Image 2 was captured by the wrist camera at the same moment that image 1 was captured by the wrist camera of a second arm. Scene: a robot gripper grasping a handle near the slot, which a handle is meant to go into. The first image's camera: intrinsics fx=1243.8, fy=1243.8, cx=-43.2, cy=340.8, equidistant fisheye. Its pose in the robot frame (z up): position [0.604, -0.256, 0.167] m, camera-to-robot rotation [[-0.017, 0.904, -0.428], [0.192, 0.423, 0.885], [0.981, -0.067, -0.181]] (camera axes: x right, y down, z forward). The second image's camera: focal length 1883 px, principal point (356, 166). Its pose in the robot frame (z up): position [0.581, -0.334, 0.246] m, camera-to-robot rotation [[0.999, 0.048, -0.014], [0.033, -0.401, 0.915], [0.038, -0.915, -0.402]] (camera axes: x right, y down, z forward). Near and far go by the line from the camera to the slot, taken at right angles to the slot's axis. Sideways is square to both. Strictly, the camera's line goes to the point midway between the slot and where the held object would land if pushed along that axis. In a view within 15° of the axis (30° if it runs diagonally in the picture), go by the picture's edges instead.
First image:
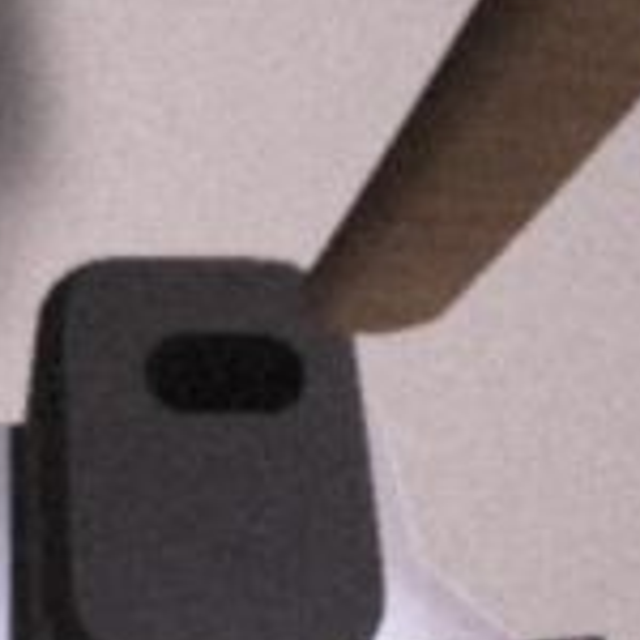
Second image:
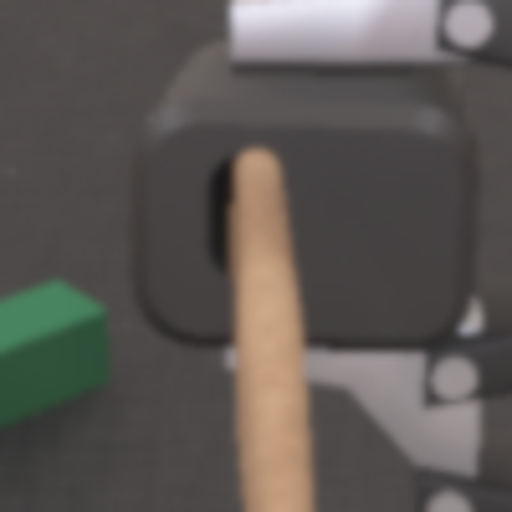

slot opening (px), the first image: (225, 372)
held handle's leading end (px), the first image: (357, 317)
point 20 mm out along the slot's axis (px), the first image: (290, 233)
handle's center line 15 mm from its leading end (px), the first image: (439, 214)
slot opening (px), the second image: (241, 217)
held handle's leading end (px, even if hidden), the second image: (255, 193)
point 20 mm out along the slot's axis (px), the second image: (221, 275)
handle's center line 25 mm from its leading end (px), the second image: (261, 273)
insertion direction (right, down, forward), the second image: [0.02, -0.22, 0.98]
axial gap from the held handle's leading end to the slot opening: 13.7 mm
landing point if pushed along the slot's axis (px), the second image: (266, 159)
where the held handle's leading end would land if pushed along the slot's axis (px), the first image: (304, 401)

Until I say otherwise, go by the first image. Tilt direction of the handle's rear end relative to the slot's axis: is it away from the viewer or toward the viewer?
toward

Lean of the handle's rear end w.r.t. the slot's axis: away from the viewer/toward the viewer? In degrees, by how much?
4.7° toward

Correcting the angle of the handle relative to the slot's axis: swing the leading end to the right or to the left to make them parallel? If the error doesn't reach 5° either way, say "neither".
neither

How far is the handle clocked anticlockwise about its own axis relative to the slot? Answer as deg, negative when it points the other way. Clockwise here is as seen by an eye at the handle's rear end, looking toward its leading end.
-1.2
